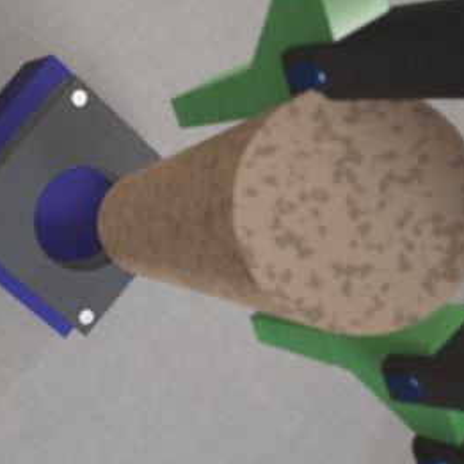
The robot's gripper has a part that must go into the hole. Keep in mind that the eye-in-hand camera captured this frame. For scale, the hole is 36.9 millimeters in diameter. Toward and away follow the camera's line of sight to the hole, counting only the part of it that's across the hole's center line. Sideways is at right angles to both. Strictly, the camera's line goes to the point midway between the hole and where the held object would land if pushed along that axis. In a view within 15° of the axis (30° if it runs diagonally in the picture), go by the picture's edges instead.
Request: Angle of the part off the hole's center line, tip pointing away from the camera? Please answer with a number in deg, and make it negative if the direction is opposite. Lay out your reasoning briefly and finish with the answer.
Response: If it were straight, the part would be seen about 26° from end-on
It's seen about 12° from end-on
Its back end leans 26 - 12 = 14° toward the camera, so its tip points away from the camera
=> +14
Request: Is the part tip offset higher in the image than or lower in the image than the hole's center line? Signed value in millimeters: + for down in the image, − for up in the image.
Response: -6.1
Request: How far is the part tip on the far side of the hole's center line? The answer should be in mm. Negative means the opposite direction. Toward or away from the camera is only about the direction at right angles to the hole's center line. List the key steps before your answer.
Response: Tip at (150, 223), hole at (85, 219)
Gap along the axis ≈ 36.2 mm
Pushed straight in, it lands at (106, 207)
Its miss has a component of 15.2 px away from the camera
Scale that way ≈ 2.71 px/mm
Offset = 15.2 / 2.71 = 5.6 mm
=> +5.6
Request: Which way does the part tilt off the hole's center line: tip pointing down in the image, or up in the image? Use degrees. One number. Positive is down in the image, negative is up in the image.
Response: +4
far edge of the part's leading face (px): (199, 241)
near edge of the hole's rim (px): (37, 200)
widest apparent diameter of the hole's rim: 107 px
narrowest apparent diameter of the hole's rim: 100 px
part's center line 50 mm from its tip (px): (198, 219)
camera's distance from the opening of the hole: 24.0 cm
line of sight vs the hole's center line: 21°
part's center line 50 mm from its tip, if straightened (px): (243, 256)
